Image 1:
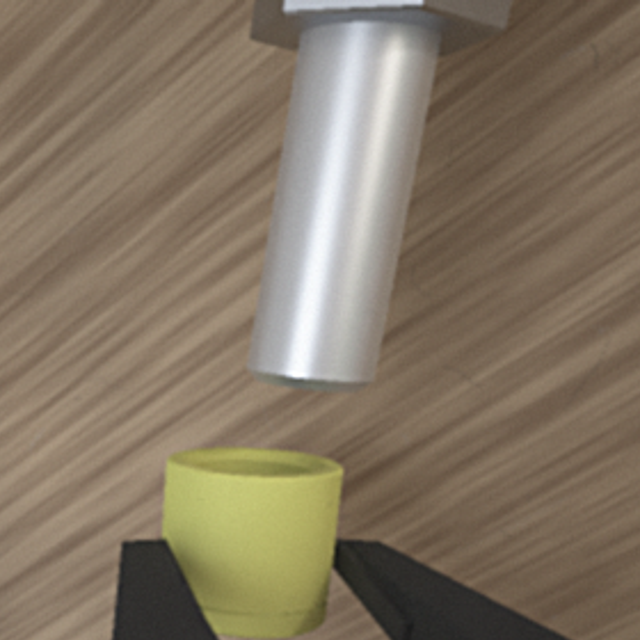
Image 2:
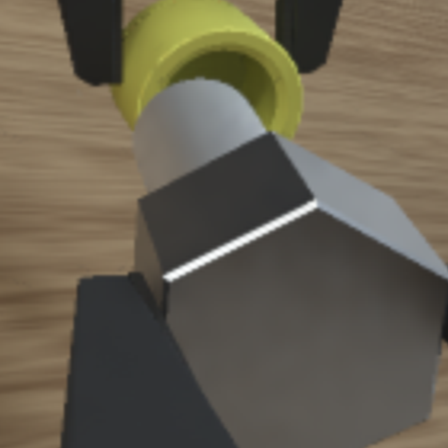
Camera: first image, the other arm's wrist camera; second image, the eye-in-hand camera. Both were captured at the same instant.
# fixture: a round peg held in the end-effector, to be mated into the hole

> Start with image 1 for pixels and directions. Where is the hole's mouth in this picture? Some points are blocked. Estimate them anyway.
(253, 461)
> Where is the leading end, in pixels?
(306, 385)
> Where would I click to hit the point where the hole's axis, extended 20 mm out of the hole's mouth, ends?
(265, 325)
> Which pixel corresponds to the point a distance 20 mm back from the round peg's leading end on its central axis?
(332, 244)
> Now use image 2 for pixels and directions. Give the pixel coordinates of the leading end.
(193, 134)
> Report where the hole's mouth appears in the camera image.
(220, 110)
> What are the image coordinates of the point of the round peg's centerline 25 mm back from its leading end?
(223, 195)
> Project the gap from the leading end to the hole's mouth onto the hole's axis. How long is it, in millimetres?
11.4 mm
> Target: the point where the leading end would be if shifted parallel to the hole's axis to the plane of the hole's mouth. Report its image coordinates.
(175, 111)
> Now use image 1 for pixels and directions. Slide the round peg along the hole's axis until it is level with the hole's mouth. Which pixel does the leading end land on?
(299, 461)
